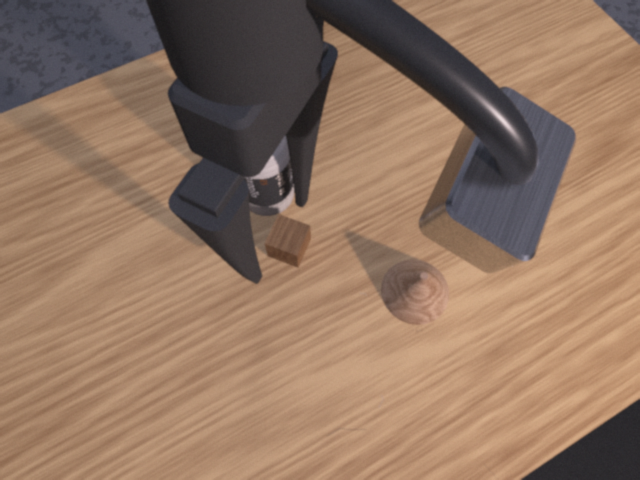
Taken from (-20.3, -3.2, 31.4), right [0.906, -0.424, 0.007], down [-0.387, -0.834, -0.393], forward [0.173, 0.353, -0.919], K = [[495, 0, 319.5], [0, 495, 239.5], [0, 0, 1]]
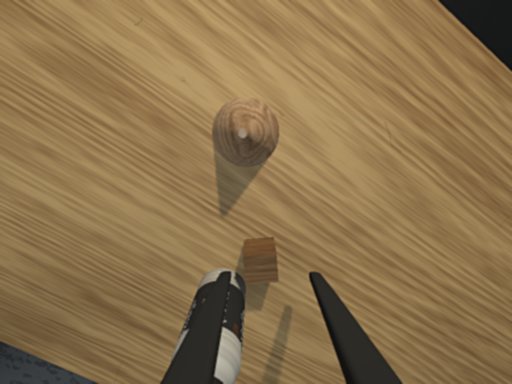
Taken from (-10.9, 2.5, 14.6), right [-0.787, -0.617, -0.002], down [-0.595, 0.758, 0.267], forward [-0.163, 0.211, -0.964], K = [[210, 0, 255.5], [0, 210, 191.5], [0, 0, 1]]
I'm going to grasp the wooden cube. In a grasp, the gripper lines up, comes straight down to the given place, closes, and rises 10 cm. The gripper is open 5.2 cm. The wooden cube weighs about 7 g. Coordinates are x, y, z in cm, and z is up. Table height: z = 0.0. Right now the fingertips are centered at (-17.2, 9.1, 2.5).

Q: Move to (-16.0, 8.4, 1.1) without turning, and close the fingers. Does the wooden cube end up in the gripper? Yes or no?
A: Yes

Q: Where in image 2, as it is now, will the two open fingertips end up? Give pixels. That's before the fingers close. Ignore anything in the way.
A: (226, 246) and (298, 247)

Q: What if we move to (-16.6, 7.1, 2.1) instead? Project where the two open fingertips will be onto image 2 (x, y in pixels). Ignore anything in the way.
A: (242, 245) and (320, 245)

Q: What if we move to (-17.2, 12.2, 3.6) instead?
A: (200, 317) and (280, 318)

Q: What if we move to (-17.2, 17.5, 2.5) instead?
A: (165, 349) and (234, 350)

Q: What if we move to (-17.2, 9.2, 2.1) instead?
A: (231, 271) and (306, 272)

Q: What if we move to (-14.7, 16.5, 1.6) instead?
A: (149, 314) and (217, 315)

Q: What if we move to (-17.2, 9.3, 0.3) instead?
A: (232, 258) and (299, 258)
